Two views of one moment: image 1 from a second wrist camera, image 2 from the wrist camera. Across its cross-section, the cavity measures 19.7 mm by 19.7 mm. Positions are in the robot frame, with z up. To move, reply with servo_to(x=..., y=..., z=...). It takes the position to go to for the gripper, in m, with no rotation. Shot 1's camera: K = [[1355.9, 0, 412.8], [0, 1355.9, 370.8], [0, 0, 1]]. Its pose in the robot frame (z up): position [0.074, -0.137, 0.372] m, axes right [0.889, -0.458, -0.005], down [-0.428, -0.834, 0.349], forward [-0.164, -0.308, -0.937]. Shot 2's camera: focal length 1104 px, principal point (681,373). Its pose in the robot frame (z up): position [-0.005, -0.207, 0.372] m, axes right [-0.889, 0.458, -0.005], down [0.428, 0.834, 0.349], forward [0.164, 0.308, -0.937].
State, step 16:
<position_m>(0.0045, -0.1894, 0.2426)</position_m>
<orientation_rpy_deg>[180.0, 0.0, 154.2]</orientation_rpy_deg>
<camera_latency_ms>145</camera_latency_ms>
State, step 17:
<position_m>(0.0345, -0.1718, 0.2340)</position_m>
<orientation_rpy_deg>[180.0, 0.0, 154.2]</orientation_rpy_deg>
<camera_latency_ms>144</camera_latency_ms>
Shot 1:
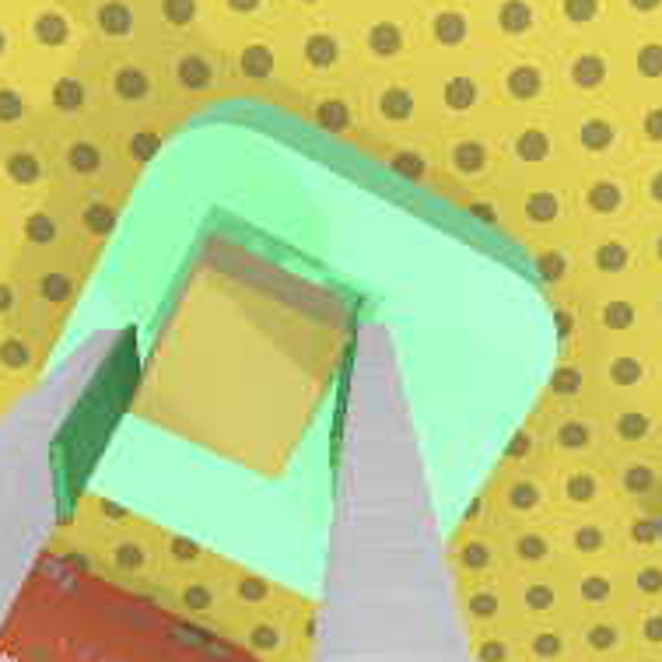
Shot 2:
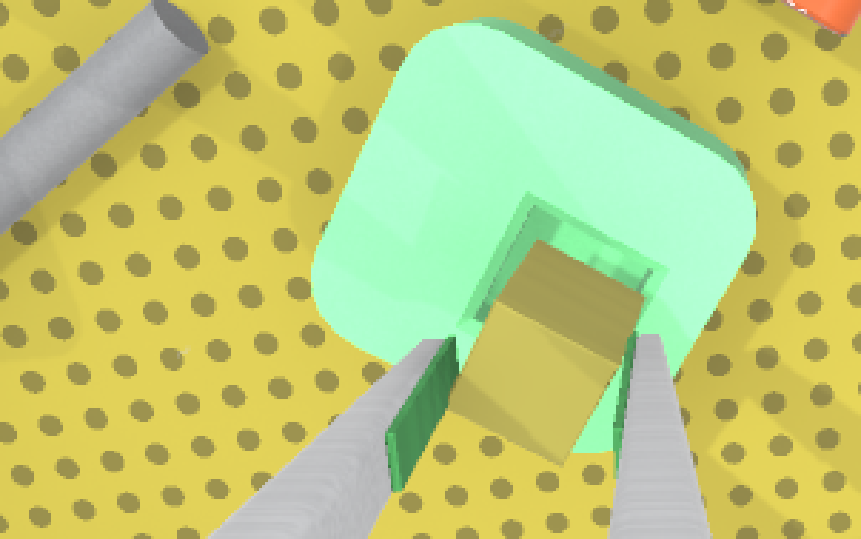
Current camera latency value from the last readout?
144 ms

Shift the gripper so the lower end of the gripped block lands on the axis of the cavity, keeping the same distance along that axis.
servo_to(x=0.0348, y=-0.1736, z=0.2340)

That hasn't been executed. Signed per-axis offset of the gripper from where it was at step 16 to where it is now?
(0.0300, 0.0176, -0.0086)

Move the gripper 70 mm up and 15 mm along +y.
servo_to(x=0.0345, y=-0.1568, z=0.3040)
